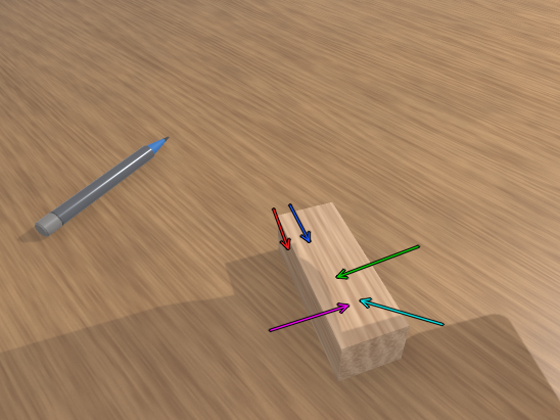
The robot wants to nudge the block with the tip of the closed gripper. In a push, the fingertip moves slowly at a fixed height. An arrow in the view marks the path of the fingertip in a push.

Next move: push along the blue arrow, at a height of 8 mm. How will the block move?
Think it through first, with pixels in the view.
The push goes from (290, 205) to (309, 241).
In the view, it goes mostly down.
The center of mass is at (334, 281). Projected to the push's height, it's at (334, 289).
The push's line passes through the center of mass.
Pushing down, through the center of mass, slides it with almost no turn.
Answer: It slides along with almost no turn.
